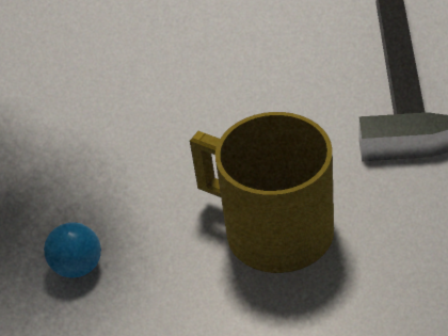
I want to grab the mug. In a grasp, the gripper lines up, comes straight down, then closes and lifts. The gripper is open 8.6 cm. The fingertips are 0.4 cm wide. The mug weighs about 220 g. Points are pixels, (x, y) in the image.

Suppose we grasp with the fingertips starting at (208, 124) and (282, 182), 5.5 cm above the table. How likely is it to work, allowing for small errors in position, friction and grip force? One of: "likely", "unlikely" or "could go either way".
likely
